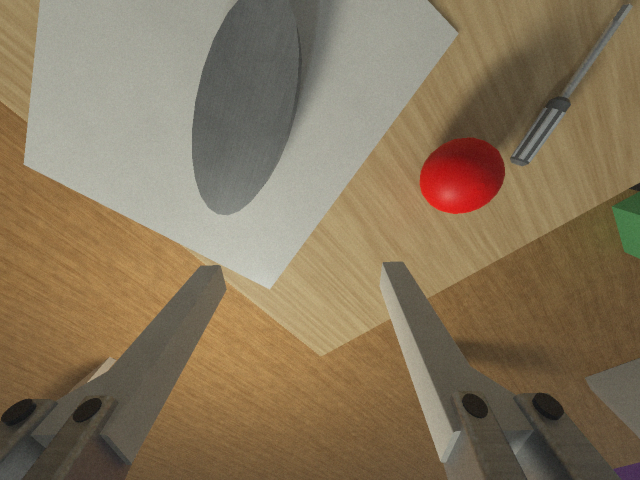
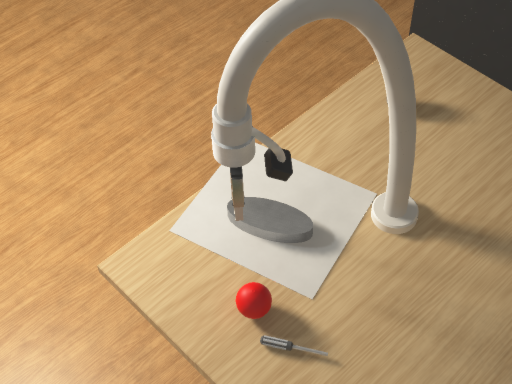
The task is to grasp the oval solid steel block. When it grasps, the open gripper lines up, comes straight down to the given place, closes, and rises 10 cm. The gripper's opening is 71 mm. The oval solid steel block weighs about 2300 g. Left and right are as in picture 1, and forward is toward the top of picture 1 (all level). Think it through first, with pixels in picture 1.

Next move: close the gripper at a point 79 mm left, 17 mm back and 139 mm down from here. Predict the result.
Open fingertips: (199, 208) and (269, 207)
Their height above the table: 16 mm
Way in: clear.
The fingers overlap it by 13 mm from their tips.
They meet a corner or a slope.
That's too steep for friction to hold.
Answer: It slips out of the fingers as they lift.
